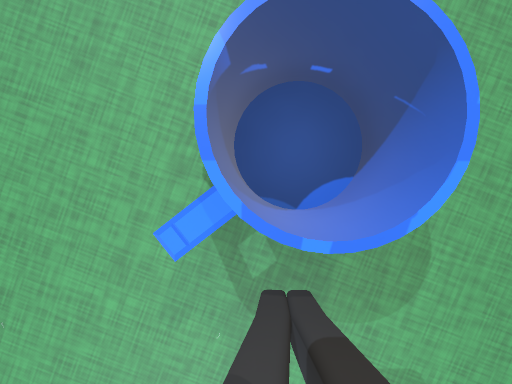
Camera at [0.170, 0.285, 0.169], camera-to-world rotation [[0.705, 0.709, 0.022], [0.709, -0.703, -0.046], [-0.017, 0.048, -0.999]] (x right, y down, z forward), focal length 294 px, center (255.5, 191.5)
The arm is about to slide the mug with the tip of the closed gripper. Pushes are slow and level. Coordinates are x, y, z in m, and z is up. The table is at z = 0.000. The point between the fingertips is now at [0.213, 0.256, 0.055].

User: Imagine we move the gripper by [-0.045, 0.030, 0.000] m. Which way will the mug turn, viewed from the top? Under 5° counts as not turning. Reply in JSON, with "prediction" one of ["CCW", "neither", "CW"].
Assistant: {"prediction": "CW"}
